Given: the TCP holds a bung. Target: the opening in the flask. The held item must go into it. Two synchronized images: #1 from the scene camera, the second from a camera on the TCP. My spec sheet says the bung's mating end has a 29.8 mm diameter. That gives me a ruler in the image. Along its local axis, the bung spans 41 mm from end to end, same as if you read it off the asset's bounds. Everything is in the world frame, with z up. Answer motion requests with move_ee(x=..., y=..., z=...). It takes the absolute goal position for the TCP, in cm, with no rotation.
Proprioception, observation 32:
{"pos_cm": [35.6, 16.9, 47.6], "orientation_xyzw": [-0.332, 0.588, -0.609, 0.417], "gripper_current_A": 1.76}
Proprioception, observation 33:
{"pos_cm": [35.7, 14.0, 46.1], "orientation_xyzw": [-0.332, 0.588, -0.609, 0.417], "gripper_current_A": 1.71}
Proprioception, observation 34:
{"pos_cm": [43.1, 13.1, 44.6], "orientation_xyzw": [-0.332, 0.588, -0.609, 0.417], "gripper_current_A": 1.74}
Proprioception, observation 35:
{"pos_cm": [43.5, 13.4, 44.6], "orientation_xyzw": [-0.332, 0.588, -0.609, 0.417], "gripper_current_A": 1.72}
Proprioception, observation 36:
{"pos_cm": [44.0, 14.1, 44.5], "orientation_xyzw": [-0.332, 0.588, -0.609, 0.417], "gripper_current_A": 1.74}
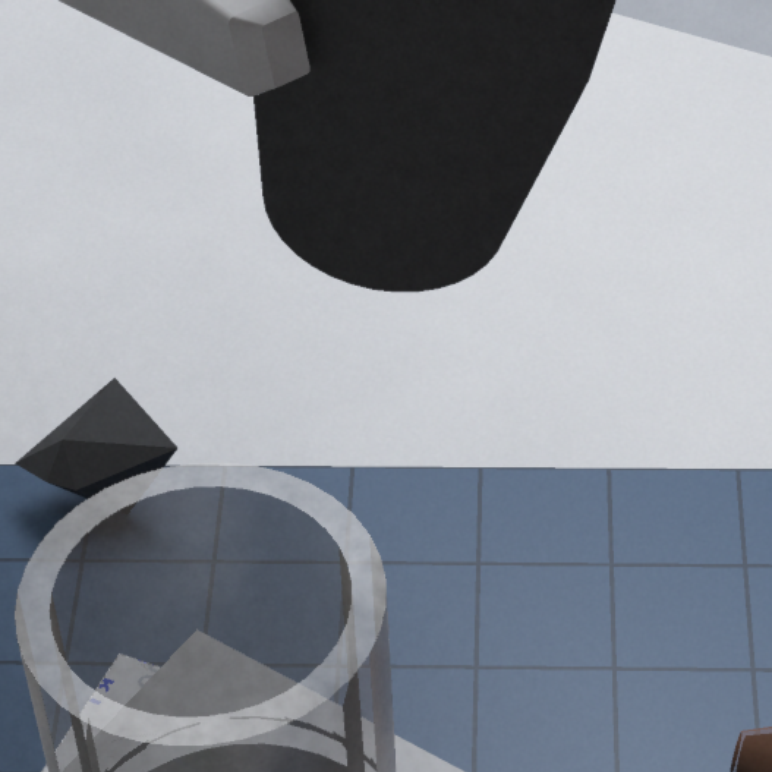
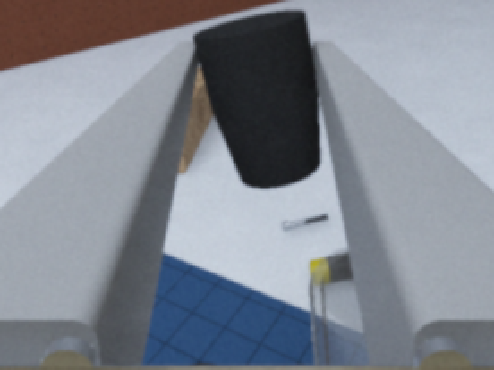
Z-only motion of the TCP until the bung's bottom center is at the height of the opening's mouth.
move_ee(x=44.0, y=14.1, z=40.5)

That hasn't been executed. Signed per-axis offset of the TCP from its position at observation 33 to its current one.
[8.3, 0.1, -1.6]

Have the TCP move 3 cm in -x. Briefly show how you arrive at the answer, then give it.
Now at [44.0, 14.1, 44.5]
Move by [-3.0, 0.0, 0.0]
x: 44.0 - 3.0 = 41.0
y: 14.1 + 0.0 = 14.1
z: 44.5 + 0.0 = 44.5
=> move_ee(x=41.0, y=14.1, z=44.5)

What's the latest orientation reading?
[-0.332, 0.588, -0.609, 0.417]
